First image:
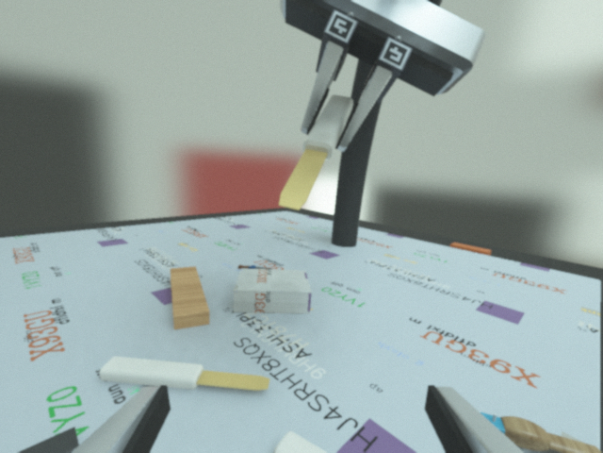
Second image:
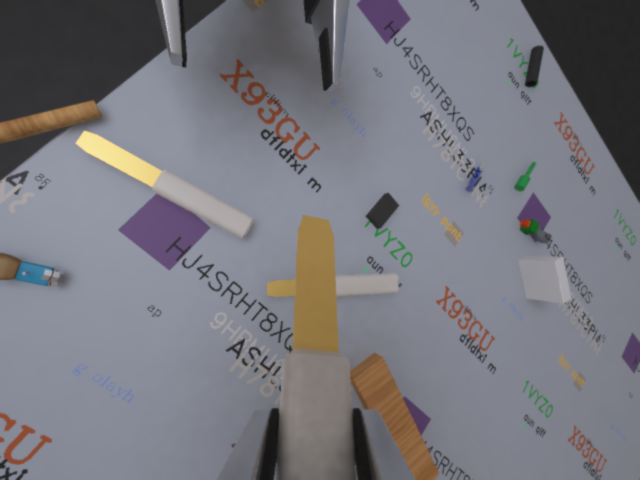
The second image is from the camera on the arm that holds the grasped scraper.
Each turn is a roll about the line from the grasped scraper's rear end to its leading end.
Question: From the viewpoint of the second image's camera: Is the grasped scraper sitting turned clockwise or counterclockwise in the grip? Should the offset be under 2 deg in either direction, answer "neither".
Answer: Clockwise

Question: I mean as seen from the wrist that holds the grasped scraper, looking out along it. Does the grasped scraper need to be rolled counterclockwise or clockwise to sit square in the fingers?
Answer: Counterclockwise

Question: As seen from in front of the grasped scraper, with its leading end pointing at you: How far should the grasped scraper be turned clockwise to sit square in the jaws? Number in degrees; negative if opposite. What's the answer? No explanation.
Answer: 16.6

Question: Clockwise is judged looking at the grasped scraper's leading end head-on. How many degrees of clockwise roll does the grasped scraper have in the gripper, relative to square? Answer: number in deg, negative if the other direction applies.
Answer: -16.6
